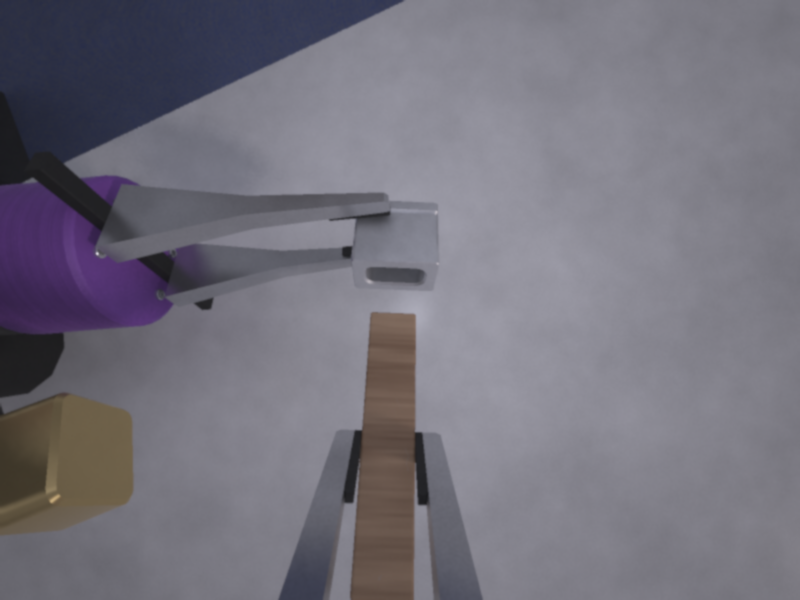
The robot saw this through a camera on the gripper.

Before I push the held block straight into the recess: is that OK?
Yes. It's lined up and straight, so slide it straight in.
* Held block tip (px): [393, 315]
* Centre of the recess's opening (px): [394, 276]
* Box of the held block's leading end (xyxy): [371, 311, 414, 318]
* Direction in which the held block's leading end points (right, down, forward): [0.03, -0.88, 0.47]
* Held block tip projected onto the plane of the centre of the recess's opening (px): [394, 276]
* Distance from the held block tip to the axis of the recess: 0.0 mm
